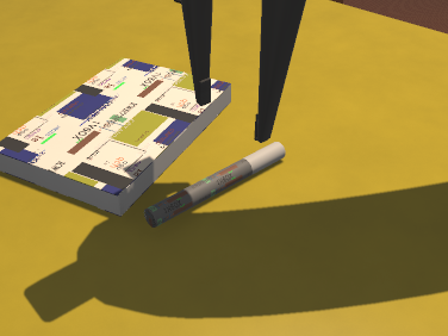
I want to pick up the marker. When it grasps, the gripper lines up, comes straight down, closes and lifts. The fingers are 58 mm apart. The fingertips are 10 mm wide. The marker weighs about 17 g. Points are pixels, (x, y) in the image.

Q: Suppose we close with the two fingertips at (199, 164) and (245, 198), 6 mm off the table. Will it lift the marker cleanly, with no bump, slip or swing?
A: Yes.
